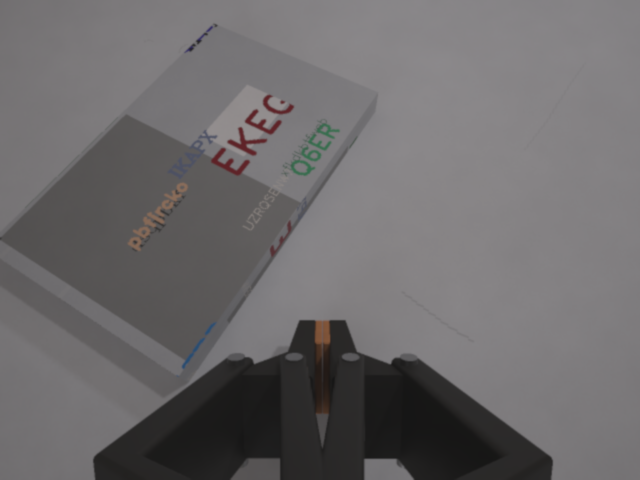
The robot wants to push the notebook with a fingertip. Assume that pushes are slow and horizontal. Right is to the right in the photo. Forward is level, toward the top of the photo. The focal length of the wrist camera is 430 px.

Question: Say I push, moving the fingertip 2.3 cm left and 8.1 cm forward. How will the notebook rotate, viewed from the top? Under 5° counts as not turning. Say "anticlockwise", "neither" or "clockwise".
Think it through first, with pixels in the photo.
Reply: The push goes from [322, 352] to [268, 161].
In the photo, it goes mostly up.
The center of mass is at [203, 171].
The push's line passes right of the center of mass.
Pushing up, right of the center of mass, turns it counterclockwise.
Answer: anticlockwise
